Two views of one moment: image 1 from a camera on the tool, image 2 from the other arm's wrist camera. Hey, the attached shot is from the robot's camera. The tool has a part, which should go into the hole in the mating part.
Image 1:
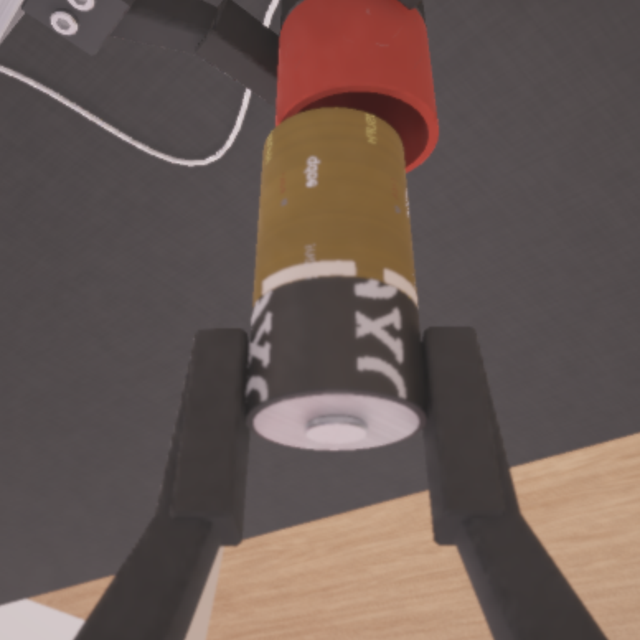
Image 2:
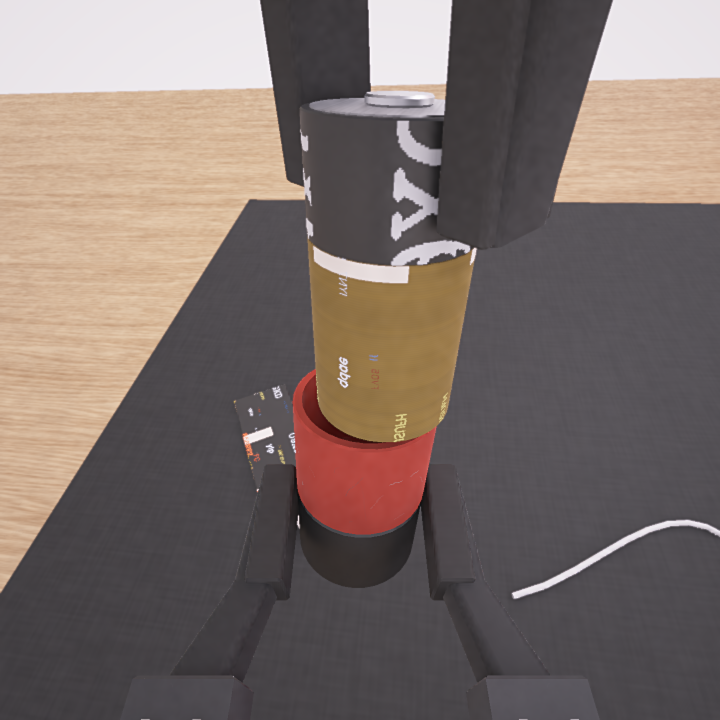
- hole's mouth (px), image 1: x=356, y=139
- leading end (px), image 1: x=333, y=154
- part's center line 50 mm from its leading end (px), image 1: x=336, y=425
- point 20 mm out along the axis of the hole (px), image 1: x=360, y=231
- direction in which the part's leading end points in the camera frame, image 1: [0.00, -0.79, 0.61]
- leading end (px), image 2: x=382, y=395
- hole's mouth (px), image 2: x=366, y=397
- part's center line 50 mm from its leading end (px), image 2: x=399, y=104
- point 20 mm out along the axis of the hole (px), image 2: x=372, y=312
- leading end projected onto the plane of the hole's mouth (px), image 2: x=381, y=407
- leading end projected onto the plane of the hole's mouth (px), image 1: x=333, y=140

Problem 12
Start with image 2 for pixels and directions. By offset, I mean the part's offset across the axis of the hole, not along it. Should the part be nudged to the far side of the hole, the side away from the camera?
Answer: Yes

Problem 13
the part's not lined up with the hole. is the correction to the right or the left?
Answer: to the left

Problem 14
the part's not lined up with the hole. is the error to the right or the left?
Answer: to the right

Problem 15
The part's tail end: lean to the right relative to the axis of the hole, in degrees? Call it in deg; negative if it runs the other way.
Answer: -1.9

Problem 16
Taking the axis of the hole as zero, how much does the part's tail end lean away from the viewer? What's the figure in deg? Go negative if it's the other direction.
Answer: -2.0

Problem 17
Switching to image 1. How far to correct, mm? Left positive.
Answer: -4.4 mm
